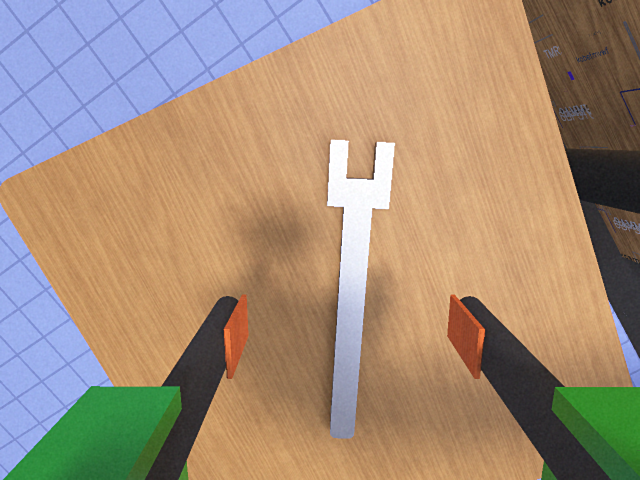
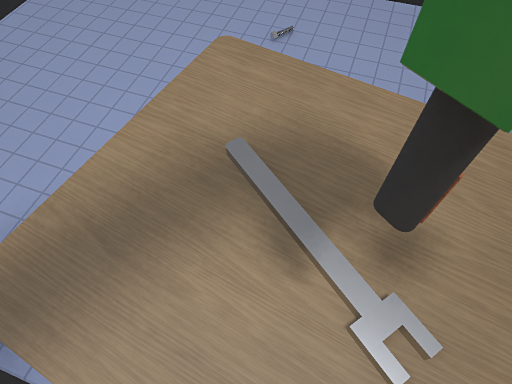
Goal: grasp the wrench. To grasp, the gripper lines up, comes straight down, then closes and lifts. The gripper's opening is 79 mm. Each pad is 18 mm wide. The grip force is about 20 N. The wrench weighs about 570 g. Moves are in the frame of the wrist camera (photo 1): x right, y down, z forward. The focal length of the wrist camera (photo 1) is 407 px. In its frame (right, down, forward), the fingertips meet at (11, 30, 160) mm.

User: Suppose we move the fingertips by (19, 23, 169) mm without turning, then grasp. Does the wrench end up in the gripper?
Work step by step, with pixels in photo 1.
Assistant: Open fingertips: (308, 305) and (406, 305)
Their height above the table: 7 mm
Way in: clear.
The fingers overlap it by 6 mm from their tips.
Width at the pads: 20 mm
Once gripped, the pads press on it head-on.
Weight: about 570 g
Center of mass: (351, 287), 15 mm horizontally from the middle of where it's gripped
The pads can hold that.
Answer: Yes
